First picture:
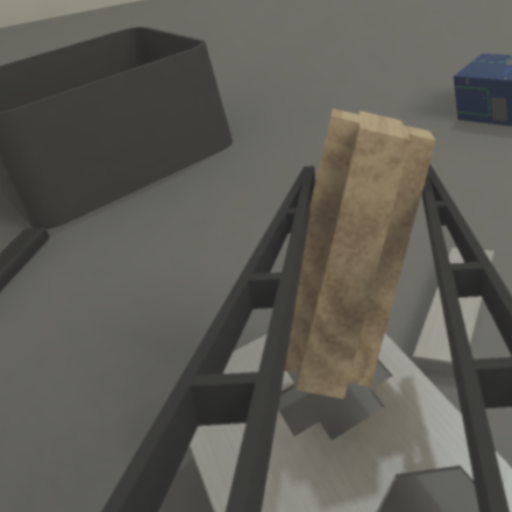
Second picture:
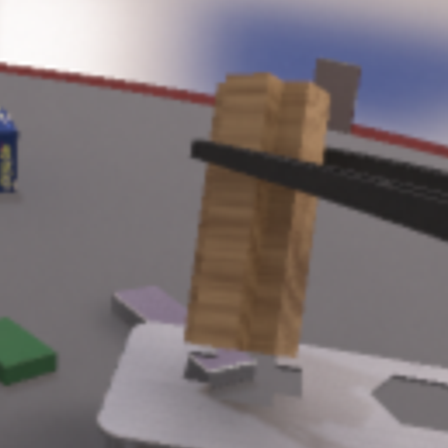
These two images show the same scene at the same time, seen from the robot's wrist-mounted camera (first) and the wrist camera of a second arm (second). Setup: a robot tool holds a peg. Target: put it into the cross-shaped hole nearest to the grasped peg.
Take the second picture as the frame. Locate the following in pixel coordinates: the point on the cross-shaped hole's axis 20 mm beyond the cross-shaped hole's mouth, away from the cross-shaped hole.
(254, 312)

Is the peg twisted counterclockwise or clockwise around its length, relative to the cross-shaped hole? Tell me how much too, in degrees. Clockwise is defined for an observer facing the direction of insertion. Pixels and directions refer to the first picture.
clockwise, 30°

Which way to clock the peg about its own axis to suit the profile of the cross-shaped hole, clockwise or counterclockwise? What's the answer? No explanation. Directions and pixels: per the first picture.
counterclockwise

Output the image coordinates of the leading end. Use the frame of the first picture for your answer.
(323, 364)

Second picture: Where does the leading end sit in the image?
(239, 350)

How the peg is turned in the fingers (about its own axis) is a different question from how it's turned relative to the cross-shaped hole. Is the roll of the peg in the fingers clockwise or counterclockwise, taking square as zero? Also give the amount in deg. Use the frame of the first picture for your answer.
counterclockwise, 2°

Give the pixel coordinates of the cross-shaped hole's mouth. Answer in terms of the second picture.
(244, 373)

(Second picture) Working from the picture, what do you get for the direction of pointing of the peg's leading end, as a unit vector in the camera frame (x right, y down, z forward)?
[-0.13, 0.98, 0.14]

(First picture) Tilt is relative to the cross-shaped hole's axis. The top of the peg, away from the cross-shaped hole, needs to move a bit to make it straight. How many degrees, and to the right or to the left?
25° to the left

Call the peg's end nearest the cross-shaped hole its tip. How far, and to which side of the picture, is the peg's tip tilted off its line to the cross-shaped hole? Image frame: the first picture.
25° to the left

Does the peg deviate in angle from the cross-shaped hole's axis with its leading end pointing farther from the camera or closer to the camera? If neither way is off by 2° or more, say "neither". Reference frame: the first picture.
closer

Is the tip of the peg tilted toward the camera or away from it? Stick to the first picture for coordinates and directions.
toward

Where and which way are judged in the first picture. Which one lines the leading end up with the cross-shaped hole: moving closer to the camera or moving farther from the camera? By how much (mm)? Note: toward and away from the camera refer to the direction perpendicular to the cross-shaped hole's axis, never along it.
closer, 2.2 mm

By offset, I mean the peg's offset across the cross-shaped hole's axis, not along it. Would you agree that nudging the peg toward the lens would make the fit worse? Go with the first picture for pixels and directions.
No

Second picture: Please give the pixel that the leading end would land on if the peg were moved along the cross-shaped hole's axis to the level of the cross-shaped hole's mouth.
(236, 372)

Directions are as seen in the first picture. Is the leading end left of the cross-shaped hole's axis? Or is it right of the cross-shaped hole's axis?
left

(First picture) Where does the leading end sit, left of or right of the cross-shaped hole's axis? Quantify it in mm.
left, 1.0 mm

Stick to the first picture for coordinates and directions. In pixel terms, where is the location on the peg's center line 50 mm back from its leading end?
(360, 215)

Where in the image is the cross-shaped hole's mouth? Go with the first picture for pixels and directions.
(332, 386)

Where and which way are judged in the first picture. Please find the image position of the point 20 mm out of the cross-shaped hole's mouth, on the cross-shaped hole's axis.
(320, 338)

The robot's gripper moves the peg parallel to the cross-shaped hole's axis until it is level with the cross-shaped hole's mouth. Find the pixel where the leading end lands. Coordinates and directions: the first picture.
(327, 382)

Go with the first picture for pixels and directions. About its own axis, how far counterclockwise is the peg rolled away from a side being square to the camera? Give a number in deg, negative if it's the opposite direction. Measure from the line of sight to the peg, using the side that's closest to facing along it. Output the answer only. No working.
5
